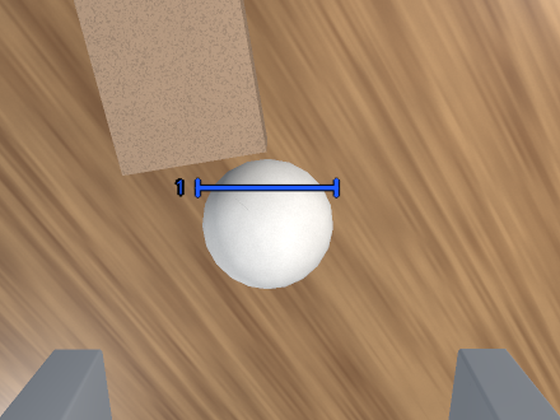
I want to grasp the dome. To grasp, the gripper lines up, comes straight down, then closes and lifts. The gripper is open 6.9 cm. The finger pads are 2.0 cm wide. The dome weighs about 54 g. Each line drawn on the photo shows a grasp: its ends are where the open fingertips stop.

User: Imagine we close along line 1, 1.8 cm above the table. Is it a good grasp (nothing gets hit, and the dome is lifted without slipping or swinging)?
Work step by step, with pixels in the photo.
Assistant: Open fingertips: [197, 187] and [336, 187]
Way in: clear.
The fingers overlap it by 1.4 cm from their tips.
They meet a corner or a slope.
That's too steep for friction to hold.
Answer: No.
